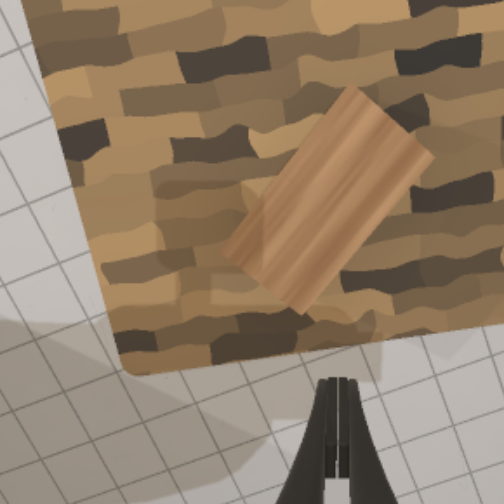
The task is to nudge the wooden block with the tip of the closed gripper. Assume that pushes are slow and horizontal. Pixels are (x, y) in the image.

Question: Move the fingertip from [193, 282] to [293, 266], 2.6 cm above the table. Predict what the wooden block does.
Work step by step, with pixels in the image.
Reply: In the image, it goes mostly right.
The center of mass is at [325, 201].
The push's line passes below the center of mass.
Pushing right, below the center of mass, turns it counterclockwise.
Answer: It slides, and turns counterclockwise by about 15° (seen from above).
